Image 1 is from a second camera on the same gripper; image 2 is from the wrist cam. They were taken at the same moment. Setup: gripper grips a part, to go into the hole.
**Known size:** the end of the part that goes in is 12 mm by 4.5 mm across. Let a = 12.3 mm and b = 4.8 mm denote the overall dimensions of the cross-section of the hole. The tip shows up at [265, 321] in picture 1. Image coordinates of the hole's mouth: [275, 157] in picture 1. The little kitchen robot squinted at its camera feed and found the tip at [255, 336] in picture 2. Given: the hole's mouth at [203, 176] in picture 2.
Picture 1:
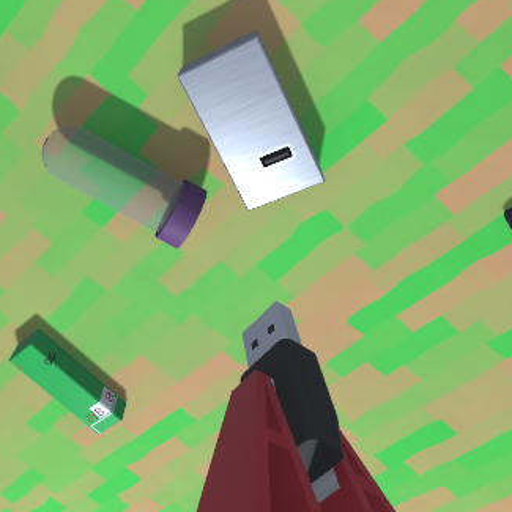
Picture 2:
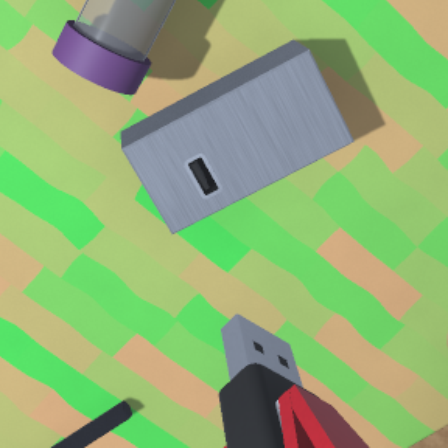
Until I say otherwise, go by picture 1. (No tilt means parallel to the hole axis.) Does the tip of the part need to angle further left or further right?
Further right

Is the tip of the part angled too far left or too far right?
Too far left

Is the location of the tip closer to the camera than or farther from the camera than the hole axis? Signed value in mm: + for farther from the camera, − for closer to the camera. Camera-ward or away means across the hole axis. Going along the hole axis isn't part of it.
2.5

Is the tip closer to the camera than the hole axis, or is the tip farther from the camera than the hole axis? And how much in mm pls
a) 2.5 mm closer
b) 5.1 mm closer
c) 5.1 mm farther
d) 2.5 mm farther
d

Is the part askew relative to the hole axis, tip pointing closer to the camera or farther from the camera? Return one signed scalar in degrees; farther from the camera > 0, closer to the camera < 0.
-3

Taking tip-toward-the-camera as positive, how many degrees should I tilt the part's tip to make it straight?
-3 degrees

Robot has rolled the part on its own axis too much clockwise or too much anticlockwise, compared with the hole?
anticlockwise

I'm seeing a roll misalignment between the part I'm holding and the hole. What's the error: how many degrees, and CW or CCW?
26° CCW
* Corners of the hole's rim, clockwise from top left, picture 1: [258, 157], [288, 145], [293, 156], [263, 168]
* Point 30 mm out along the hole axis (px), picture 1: [281, 193]
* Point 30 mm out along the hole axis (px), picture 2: [220, 221]
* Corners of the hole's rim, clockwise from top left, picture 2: [187, 163], [201, 156], [219, 188], [205, 195]
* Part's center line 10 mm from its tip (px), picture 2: [267, 385]
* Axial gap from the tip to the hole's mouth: 85.6 mm
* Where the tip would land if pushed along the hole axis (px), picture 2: [191, 155]
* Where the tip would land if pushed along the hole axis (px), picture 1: [257, 164]
